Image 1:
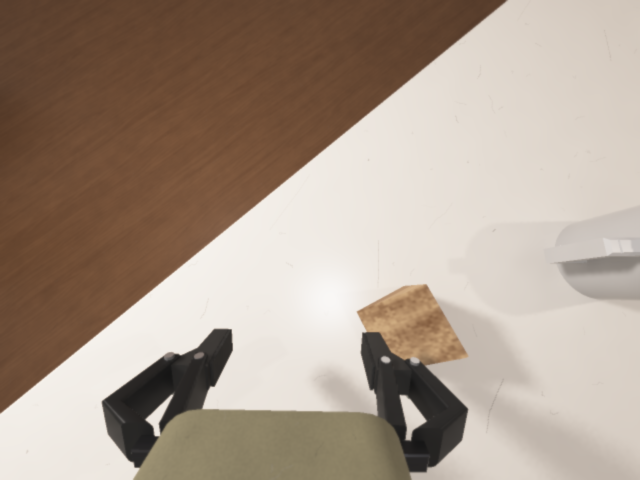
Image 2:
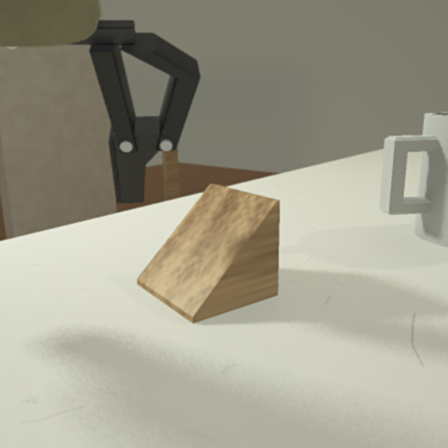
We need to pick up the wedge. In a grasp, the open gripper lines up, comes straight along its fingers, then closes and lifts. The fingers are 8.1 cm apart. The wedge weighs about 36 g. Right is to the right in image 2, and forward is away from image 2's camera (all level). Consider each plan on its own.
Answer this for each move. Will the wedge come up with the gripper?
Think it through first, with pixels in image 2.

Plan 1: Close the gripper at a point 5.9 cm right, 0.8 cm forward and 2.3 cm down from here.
Open fingertips: [72, 245] and [252, 236]
Their height above the table: 2.7 cm
Way in: a finger hits the wedge at [276, 201].
Answer: No.

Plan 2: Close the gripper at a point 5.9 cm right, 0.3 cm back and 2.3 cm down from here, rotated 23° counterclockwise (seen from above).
Open fingertips: [62, 265] and [239, 233]
Their height above the table: 2.7 cm
Way in: a finger hits the wedge at [274, 200].
Answer: No.
